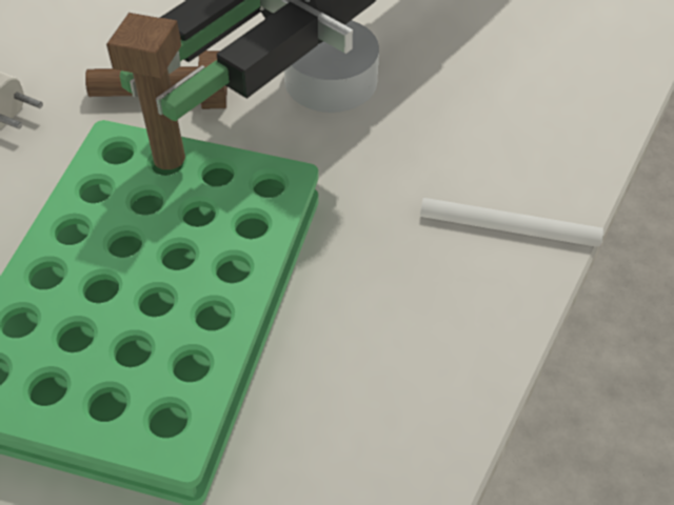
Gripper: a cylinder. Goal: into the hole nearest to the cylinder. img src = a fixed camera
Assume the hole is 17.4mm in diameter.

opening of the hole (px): [166, 161]
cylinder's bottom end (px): [169, 158]
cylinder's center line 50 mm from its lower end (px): [153, 84]
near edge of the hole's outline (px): [169, 172]
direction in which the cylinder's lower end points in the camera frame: [0.02, 0.63, 0.77]
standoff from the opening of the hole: 9.5 mm
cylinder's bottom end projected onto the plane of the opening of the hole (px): [171, 170]
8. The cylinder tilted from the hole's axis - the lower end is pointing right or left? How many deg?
right, 1°
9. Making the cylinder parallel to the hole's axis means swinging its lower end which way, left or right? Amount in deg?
left, 1°
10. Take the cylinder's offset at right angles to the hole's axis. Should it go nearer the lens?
No
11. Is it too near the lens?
Yes
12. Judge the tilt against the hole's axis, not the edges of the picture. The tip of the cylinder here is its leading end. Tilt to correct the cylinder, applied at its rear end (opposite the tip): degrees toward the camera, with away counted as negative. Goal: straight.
2°
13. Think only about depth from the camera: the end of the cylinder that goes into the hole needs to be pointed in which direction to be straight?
Away from the camera
